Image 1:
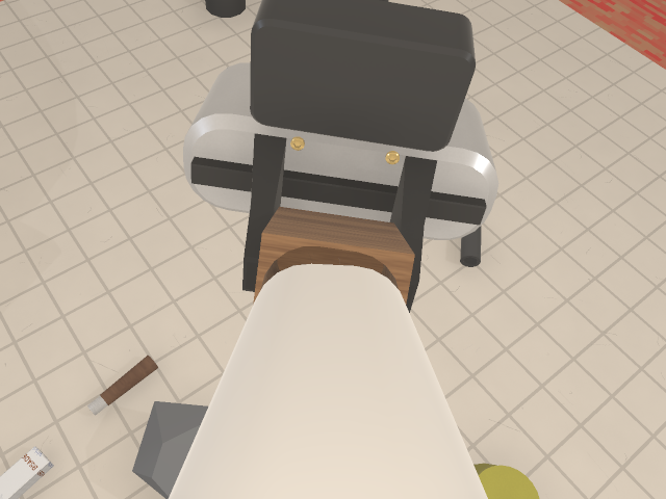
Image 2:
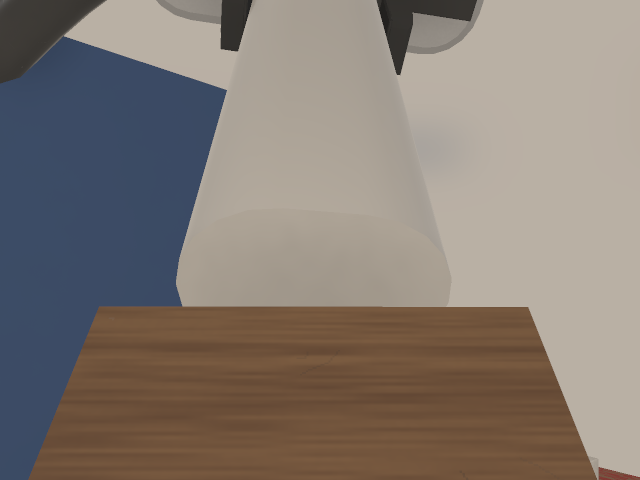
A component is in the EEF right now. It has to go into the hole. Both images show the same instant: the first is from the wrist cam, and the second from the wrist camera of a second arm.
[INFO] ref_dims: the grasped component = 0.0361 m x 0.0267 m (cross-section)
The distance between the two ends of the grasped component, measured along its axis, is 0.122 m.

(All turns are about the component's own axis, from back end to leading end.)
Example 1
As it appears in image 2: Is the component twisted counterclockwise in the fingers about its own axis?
yes

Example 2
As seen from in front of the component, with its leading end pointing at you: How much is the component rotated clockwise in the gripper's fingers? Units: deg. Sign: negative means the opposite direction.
-2.8

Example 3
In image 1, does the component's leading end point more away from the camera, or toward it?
away

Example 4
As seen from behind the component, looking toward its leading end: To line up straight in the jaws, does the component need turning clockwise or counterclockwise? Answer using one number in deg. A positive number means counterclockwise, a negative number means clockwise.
2.8

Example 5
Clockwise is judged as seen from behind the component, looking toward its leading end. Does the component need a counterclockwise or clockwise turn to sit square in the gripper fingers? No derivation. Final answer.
counterclockwise
